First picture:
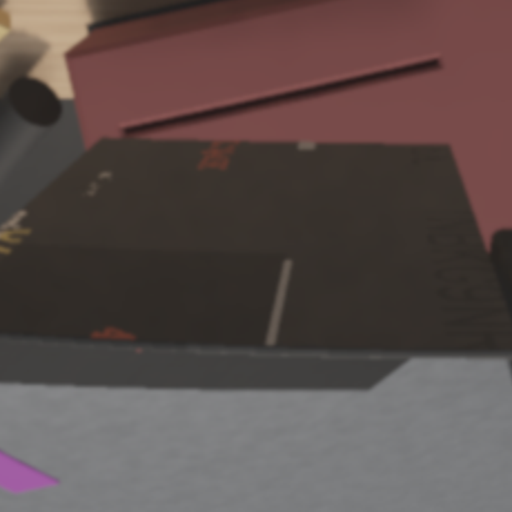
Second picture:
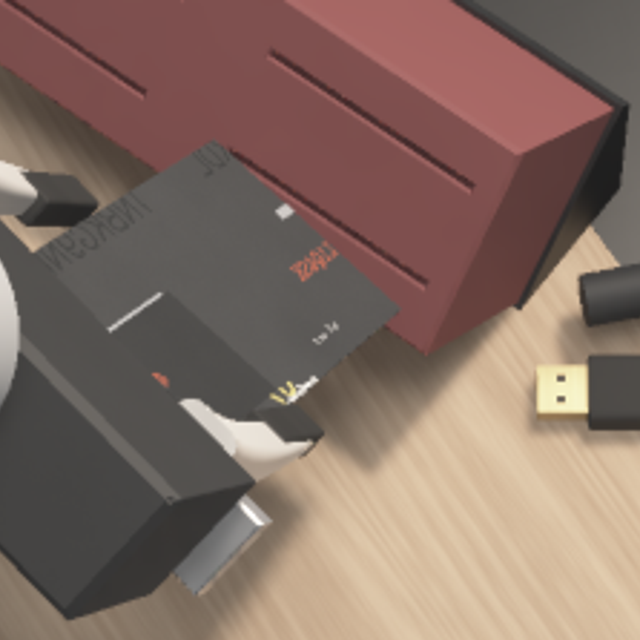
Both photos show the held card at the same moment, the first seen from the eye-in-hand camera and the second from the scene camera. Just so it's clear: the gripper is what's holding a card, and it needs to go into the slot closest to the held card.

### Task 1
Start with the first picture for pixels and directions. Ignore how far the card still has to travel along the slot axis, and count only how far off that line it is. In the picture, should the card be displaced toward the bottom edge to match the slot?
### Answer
No

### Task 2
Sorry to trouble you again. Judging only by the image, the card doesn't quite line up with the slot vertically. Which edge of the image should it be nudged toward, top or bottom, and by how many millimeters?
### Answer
Top, 4.9 mm

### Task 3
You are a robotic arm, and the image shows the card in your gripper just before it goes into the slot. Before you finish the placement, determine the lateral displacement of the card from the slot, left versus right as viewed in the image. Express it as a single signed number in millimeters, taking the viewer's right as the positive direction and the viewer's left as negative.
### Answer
-1.9 mm

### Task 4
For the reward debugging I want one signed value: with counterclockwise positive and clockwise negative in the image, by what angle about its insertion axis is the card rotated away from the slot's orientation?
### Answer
-13°

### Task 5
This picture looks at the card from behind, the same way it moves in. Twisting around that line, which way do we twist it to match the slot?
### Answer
Counterclockwise.

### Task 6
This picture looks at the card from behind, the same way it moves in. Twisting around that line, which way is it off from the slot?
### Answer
Clockwise.

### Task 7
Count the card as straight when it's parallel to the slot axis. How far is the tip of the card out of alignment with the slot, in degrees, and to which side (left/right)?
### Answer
6 degrees, right

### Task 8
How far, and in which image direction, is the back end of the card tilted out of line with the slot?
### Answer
6° to the left

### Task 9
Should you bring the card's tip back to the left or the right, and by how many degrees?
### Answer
The left, 6°
